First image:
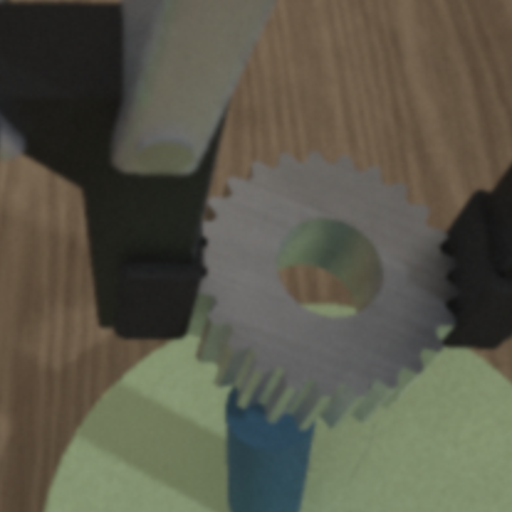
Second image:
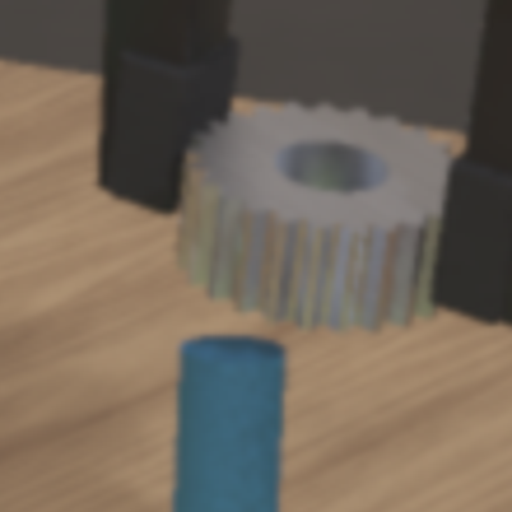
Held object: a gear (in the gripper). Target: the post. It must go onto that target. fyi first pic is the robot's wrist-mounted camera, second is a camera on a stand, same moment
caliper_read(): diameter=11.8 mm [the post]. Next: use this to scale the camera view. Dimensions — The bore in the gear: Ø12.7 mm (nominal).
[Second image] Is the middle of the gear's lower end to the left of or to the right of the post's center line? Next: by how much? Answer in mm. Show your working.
Lower end at (318, 266), post at (233, 348)
Gap along the axis ≈ 7.9 mm
Pushed straight on, it lands at (314, 336)
Its miss has a component of 80.4 px to the right
Scale that way ≈ 9.1 px/mm
Offset = 80.4 / 9.1 = 8.8 mm
So: 8.8 mm right
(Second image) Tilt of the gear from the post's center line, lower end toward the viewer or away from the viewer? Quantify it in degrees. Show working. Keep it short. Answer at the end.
If it were straight, the gear would be seen about 76° from end-on
It's seen about 64° from end-on
Its tail end leans 76 - 64 = 12° toward the viewer, so its lower end points away from the viewer
So: 12° away
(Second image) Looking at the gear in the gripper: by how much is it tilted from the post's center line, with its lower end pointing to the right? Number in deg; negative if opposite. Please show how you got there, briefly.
Lower end at (318, 266)
10 mm back along its center line: (329, 183)
If it were straight, that would be at (322, 176)
The difference has a component of 6.7 px to the right
At about 9.19 px/mm, that's 6.7 / 9.19 = 0.7 mm
Its tail end leans asin(0.7 / 10) = 4° that way, so its lower end points to the left
So: -4
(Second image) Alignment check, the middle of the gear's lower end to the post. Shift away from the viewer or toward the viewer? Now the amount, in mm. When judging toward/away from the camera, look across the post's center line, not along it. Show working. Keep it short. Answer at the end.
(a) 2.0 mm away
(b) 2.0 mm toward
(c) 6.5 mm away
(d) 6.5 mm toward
The second image: lower end at (318, 266), post at (233, 348)
The first image: lower end at (307, 309), post at (271, 408)
Let g be the gap along the axis, d the offset away from the second image's camera, and s the offset to the right in the second image
s ≈ 8.8 mm
In the second image it looks 9.2 mm out along the axis: 0.97 g + 0.26 d = 9.2
In the first image it looks 12.7 mm out along the axis: 0.45 g + 0.75 d + 0.49 s = 12.7
Solving: g = 7.7 mm, d = 6.5 mm
So: d
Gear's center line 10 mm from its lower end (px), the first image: (326, 274)
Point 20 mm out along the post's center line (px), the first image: (276, 326)
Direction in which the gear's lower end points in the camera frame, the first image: [0.00, 0.31, 0.95]
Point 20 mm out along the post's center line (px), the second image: (241, 167)
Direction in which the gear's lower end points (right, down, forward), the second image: [-0.10, 0.81, 0.58]
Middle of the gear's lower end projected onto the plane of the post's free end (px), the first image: (304, 341)
